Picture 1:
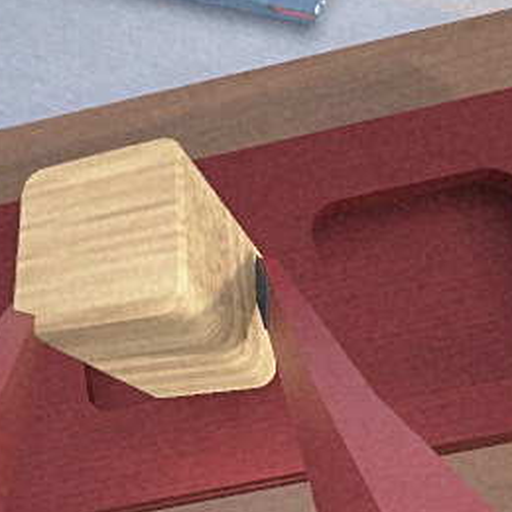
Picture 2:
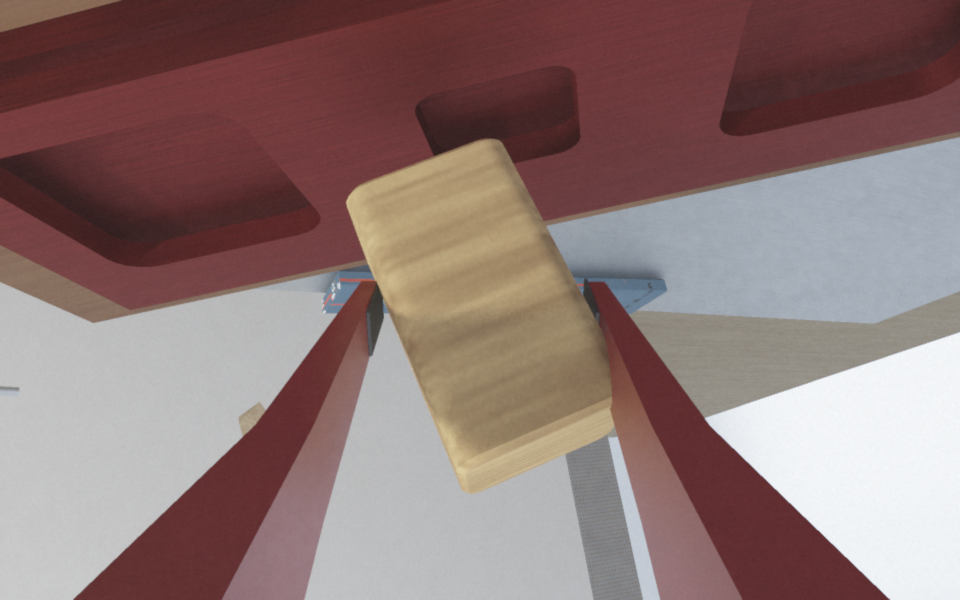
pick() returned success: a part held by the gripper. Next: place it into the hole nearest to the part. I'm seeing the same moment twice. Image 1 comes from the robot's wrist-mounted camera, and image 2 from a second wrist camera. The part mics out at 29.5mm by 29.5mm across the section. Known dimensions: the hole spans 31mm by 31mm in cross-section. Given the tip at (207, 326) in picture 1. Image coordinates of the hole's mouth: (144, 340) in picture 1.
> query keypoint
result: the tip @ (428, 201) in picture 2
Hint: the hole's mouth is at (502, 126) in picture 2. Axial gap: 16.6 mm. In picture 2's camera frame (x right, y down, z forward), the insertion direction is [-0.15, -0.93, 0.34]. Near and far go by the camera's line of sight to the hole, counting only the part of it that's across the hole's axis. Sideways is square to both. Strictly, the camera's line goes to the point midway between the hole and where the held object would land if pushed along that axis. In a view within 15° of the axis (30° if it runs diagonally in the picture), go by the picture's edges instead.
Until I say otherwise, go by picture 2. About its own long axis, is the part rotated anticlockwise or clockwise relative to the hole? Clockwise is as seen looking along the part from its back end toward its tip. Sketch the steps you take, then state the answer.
Across its tip, its midline runs from (360, 227) to (495, 176)
Matched to the hole, that would run from (363, 233) to (494, 170)
So it's rolled about 9° clockwise
=> clockwise

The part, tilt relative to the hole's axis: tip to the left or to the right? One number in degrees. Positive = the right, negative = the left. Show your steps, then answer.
Tip at (428, 201)
50 mm back along its center line: (542, 444)
If it were straight, that would be at (468, 468)
The difference has a component of 76.8 px to the right
At about 6.08 px/mm, that's 76.8 / 6.08 = 12.6 mm
Its back end leans asin(12.6 / 50) = 15° that way, so its tip points to the left
=> -15

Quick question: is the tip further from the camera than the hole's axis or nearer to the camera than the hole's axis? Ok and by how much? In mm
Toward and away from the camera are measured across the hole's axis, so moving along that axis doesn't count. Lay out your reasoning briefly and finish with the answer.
Picture 2: tip at (428, 201), hole at (502, 126)
Picture 1: tip at (207, 326), hole at (144, 340)
Let g be the gap along the axis, d the offset away from picture 2's camera, and s the offset to the right in picture 2
s ≈ -16.6 mm
In picture 2 it looks 10.8 mm out along the axis: 0.84 g + 0.54 d + 0.04 s = 10.8
In picture 1 it looks -3.9 mm out along the axis: 0.38 g + 0.85 d + 0.36 s = -3.9
Solving: g = 16.9 mm, d = -5.1 mm
=> 5.1 mm nearer

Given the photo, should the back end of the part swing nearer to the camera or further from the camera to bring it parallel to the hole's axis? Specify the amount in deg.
2° further

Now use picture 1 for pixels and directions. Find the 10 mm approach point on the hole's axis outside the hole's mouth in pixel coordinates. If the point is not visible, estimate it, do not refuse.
(136, 325)

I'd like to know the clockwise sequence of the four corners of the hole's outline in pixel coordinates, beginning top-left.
(75, 296), (194, 270), (219, 388), (89, 414)

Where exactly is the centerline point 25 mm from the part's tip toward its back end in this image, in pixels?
(161, 288)

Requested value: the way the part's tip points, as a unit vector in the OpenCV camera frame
[0.40, 0.35, 0.85]

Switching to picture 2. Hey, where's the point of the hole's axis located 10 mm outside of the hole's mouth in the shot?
(510, 169)

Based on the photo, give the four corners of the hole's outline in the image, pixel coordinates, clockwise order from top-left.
(408, 99), (575, 60), (581, 148), (444, 179)

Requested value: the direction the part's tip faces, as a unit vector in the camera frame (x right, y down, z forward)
[-0.40, -0.84, 0.36]

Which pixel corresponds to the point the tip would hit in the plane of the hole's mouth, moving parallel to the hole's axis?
(417, 127)

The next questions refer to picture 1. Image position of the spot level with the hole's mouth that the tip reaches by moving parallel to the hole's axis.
(213, 350)
